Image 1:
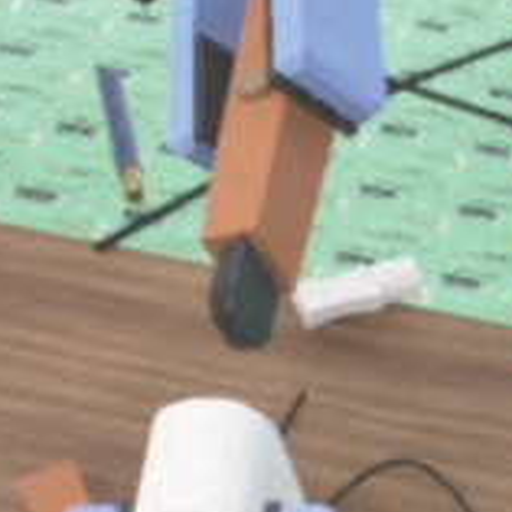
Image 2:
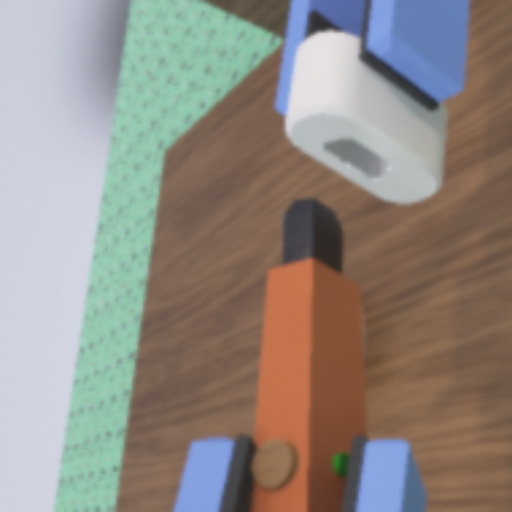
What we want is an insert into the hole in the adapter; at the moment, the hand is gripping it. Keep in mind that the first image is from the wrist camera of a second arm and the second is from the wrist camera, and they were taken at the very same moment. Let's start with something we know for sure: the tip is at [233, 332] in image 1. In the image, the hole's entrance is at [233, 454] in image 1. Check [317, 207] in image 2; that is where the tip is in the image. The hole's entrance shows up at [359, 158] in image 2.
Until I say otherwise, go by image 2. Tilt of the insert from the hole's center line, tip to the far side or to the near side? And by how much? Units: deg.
near side, 3 degrees
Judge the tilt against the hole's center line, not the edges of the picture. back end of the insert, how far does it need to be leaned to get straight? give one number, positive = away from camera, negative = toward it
-3°
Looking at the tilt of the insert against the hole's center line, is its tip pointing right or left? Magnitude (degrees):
left, 5 degrees
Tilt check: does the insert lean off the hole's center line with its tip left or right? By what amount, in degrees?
left, 5 degrees
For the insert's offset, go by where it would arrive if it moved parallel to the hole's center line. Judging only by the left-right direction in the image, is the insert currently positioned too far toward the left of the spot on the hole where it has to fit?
Yes
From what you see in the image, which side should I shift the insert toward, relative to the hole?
The right
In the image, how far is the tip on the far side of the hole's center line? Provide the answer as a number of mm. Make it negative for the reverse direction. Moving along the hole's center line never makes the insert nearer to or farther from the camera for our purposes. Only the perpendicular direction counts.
-4.3
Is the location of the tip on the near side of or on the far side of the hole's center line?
near side
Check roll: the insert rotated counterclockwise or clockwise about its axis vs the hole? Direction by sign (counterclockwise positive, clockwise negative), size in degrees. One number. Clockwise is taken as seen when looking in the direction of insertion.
-15
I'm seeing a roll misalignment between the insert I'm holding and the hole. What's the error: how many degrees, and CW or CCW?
15° CW
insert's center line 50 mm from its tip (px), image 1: [285, 103]
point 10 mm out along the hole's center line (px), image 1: [244, 391]
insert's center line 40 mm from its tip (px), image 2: [312, 447]
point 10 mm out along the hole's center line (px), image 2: [353, 207]
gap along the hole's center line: 14.1 mm
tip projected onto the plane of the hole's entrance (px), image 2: [326, 136]
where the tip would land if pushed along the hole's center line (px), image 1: [217, 423]
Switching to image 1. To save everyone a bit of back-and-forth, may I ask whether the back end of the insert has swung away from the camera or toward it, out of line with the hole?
Away
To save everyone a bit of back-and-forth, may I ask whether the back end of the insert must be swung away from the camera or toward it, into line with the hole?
Toward
